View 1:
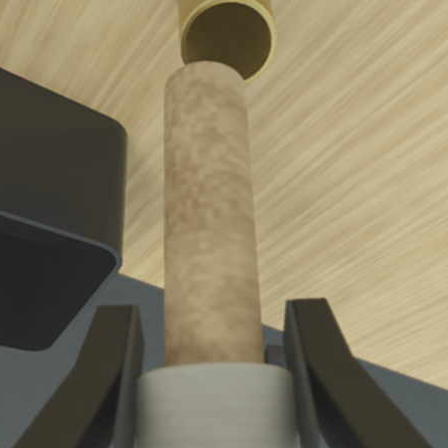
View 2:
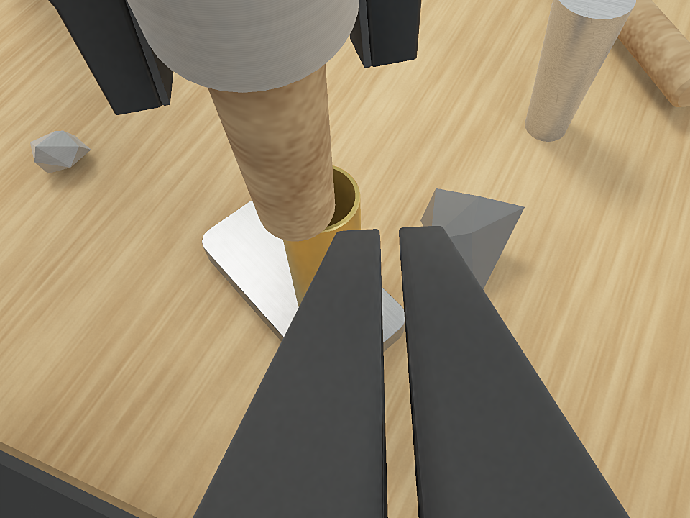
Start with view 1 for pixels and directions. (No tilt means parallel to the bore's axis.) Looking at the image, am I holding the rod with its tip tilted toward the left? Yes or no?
No
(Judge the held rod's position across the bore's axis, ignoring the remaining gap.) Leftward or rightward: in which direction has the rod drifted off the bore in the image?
Leftward
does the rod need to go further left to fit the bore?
no
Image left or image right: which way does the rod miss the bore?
Image left
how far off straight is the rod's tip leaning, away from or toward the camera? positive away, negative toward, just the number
-12°
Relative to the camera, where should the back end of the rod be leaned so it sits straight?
Toward the camera
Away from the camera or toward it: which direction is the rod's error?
Away from the camera.
